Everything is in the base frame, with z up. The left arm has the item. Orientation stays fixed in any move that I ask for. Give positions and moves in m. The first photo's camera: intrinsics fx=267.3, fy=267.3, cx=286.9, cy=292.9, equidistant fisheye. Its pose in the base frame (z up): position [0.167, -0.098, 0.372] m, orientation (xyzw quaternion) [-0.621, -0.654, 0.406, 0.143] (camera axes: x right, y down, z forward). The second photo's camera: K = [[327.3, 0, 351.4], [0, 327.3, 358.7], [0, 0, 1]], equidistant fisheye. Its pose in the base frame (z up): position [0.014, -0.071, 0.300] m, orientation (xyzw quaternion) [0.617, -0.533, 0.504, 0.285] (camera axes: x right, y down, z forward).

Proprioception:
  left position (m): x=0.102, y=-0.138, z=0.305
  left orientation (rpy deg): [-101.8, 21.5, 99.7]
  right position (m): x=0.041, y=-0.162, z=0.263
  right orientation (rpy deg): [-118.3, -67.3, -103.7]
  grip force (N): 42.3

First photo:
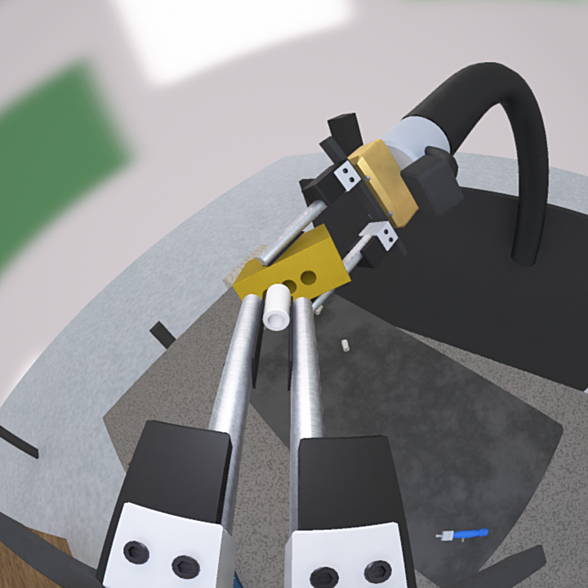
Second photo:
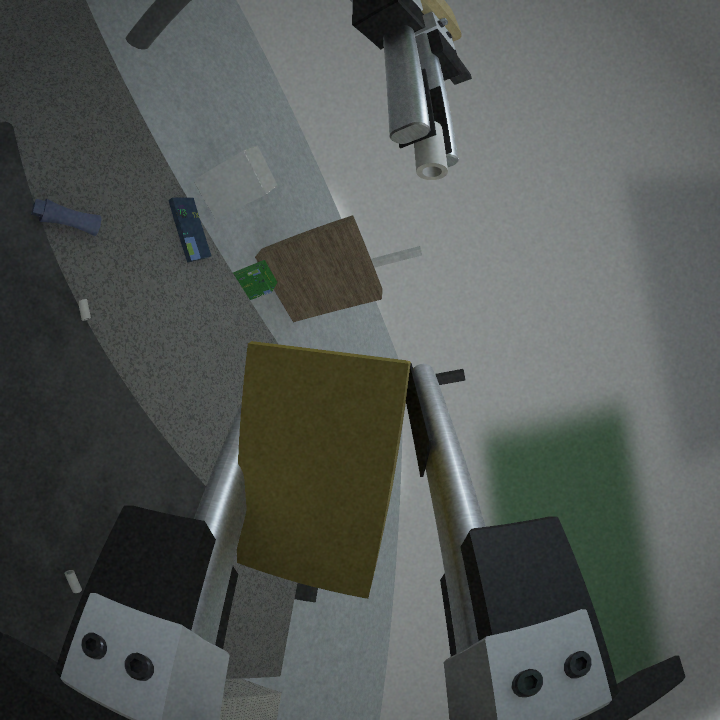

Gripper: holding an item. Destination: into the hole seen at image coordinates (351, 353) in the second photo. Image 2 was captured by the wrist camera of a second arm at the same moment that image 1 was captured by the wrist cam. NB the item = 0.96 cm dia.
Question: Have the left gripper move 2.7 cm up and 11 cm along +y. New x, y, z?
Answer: x=0.102, y=-0.028, z=0.332
